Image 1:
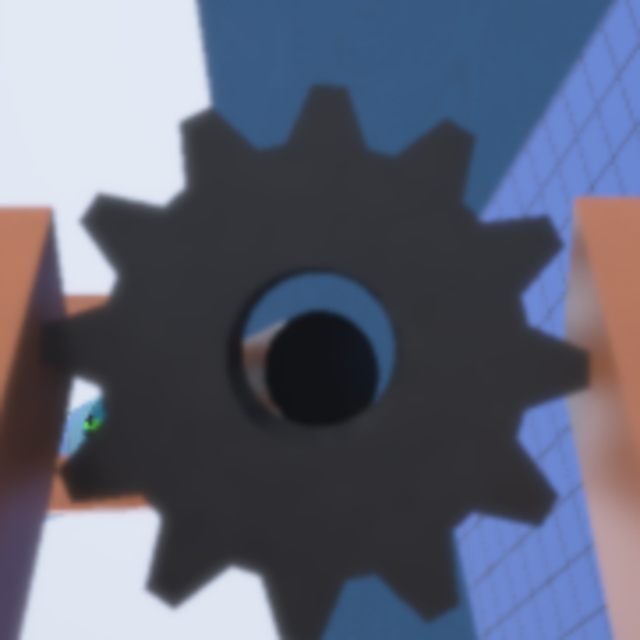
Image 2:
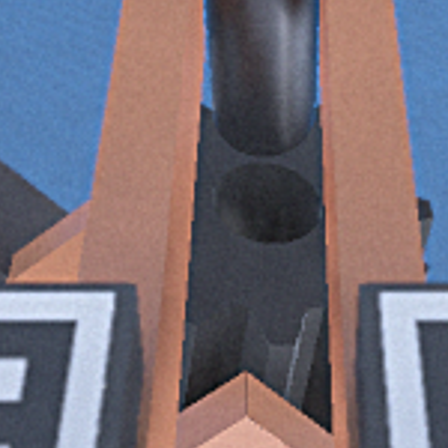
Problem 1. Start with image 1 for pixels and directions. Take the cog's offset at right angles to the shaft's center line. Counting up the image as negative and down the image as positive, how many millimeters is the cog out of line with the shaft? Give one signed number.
-1.6 mm
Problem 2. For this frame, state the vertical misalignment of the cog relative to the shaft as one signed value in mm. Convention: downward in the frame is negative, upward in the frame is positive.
+1.6 mm
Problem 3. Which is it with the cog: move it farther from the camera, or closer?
Move it farther from the camera, 3.6 mm.
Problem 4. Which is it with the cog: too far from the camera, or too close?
Too close to the camera, 3.6 mm.
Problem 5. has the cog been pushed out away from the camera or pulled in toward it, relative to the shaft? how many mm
pulled in toward the camera, 3.6 mm
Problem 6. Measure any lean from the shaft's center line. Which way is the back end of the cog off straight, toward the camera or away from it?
Toward the camera, by 21°.
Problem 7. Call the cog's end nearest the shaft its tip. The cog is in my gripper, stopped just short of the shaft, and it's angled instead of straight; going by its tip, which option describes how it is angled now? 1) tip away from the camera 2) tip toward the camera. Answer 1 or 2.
1
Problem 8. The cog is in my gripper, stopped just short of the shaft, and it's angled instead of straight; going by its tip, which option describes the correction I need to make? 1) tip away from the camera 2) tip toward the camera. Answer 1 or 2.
2
